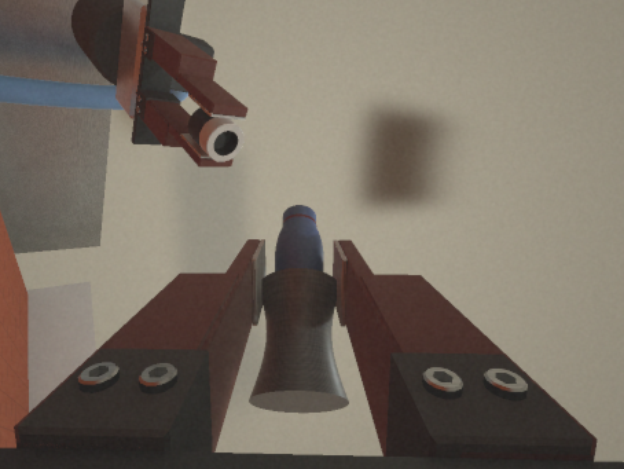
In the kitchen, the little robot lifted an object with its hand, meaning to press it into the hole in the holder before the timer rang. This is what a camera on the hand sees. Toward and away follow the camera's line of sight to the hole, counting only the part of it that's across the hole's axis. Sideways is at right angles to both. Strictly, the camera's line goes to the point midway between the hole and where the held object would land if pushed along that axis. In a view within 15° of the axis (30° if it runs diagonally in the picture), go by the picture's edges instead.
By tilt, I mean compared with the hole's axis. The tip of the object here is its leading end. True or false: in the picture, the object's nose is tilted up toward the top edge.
True

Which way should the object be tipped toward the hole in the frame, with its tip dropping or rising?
dropping

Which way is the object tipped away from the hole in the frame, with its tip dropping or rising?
rising

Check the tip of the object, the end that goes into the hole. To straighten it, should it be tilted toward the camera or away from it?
Toward the camera
